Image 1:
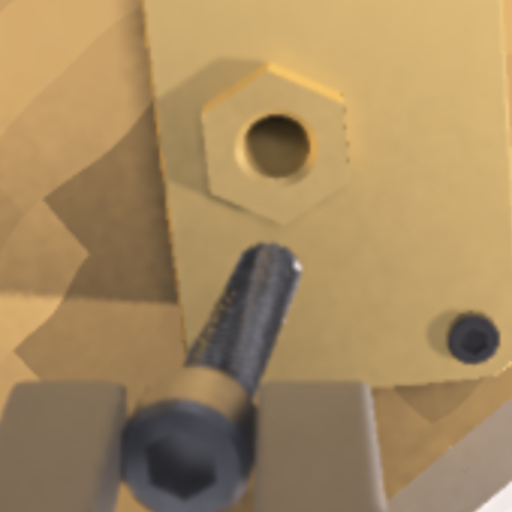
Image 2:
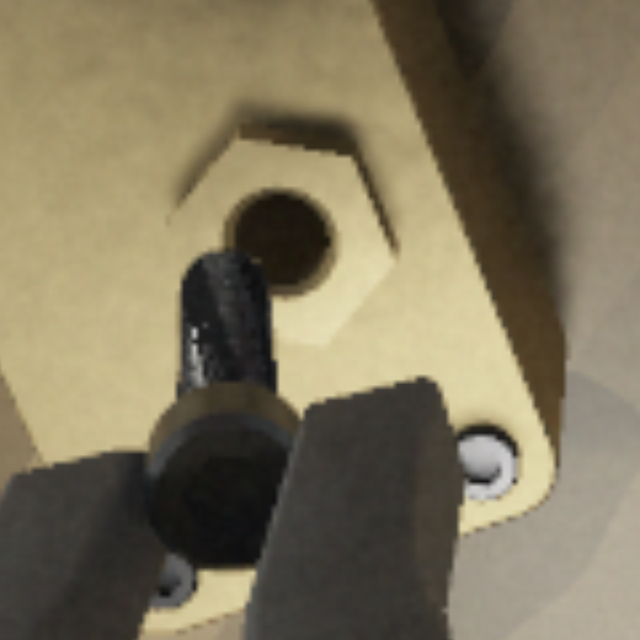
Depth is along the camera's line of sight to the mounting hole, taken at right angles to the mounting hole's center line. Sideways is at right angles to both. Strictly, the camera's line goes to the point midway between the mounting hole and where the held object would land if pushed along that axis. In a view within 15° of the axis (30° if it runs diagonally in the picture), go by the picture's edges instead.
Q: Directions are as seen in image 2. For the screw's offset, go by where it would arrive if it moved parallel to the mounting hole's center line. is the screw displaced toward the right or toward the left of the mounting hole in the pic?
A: toward the left
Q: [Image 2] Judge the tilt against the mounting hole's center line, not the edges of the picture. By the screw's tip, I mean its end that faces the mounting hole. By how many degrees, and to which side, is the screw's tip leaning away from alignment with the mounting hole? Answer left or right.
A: 7.2 degrees, left
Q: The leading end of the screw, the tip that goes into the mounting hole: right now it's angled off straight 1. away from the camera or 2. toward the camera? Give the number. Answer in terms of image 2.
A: 1
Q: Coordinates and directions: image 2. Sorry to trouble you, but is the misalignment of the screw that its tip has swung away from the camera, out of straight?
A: Yes
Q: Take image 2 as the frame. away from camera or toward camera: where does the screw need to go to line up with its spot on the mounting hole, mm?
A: away from camera, 4 mm
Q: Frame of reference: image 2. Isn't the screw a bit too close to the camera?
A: Yes
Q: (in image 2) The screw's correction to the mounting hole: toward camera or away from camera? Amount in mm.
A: Away from camera, 4 mm.
